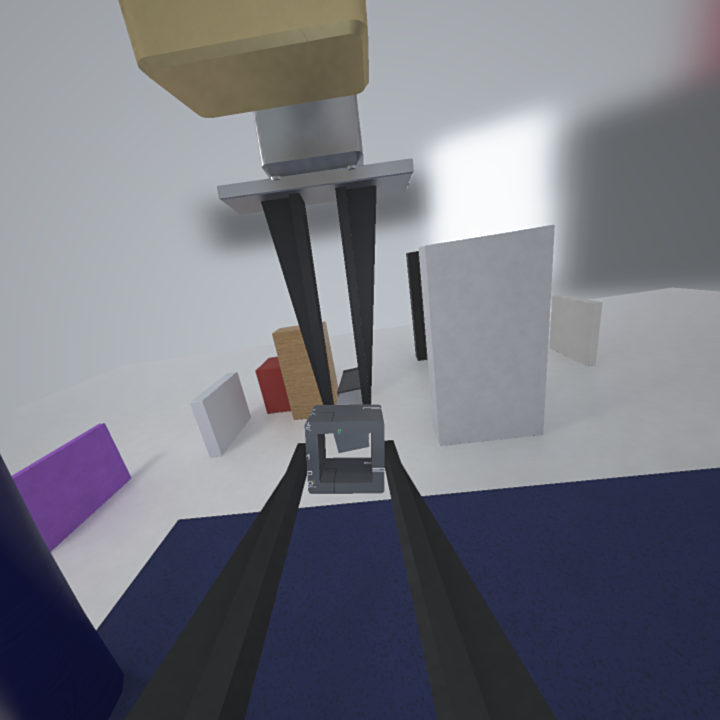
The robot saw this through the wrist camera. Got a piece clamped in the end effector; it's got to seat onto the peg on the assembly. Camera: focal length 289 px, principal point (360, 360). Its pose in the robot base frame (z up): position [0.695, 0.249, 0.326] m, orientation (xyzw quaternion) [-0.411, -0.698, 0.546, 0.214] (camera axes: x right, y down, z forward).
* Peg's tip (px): (350, 435)
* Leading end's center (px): (348, 436)
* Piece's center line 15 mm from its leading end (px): (346, 451)
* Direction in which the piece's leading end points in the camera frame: [0.01, -0.18, 0.98]
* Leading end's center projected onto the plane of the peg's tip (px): (348, 430)
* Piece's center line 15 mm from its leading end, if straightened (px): (346, 451)
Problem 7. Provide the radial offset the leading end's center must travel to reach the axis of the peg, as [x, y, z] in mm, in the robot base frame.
[0.2, 0.4, -3.1]
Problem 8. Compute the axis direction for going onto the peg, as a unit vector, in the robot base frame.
[-0.80, -0.58, -0.14]
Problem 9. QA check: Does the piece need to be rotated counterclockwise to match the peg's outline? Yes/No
Yes
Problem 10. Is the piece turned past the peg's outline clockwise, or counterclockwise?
clockwise
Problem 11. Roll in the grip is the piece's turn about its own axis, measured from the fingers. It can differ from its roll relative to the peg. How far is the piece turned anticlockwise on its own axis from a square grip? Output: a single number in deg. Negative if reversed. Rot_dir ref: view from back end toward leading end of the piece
0
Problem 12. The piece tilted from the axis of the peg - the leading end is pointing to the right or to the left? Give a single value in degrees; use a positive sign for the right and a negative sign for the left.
0
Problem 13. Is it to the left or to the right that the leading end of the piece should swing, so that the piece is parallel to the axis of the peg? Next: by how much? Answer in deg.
0°
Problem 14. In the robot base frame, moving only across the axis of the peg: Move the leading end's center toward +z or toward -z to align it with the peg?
-z
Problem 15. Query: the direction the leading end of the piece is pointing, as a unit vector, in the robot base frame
[-0.80, -0.58, -0.14]
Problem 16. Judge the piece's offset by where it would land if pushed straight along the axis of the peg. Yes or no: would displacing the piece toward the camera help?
No
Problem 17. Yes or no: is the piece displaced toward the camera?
Yes
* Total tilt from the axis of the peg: 0°
